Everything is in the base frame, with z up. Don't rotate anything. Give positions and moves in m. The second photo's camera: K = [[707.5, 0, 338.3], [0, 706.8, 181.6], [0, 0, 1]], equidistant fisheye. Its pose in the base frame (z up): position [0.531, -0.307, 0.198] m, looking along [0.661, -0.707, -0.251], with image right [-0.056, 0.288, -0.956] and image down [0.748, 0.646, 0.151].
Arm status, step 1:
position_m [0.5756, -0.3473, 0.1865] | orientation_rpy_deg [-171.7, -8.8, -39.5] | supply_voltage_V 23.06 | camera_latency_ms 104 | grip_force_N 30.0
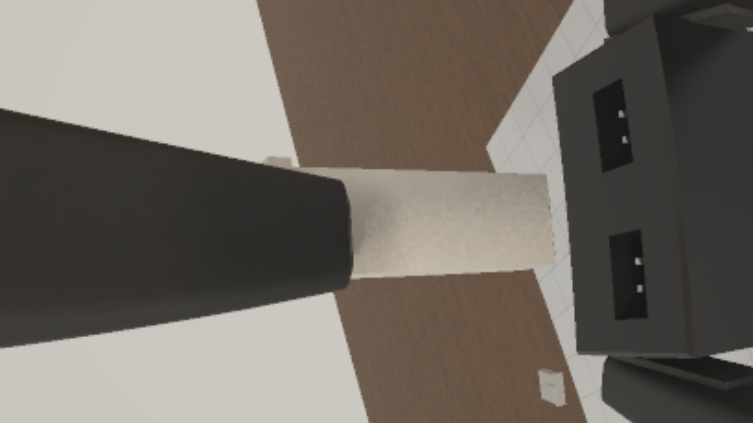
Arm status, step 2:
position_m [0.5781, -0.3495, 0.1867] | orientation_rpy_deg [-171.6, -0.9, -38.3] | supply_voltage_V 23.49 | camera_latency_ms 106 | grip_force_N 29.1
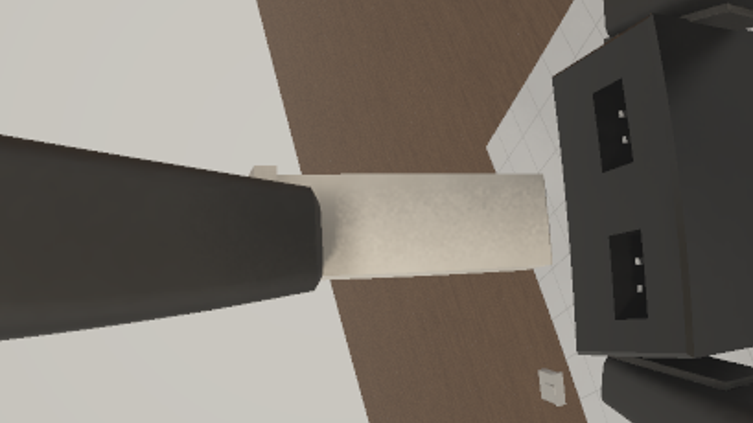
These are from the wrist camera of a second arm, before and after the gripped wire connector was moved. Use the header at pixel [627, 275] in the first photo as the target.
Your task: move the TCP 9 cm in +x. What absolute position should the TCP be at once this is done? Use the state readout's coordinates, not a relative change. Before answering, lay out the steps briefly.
Now at [0.5781, -0.3495, 0.1867]
Move by [0.0900, 0.0000, 0.0000]
x: 0.5781 + 0.0900 = 0.6681
y: -0.3495 + 0.0000 = -0.3495
z: 0.1867 + 0.0000 = 0.1867
Answer: [0.6681, -0.3495, 0.1867]

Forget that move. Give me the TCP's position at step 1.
[0.5756, -0.3473, 0.1865]
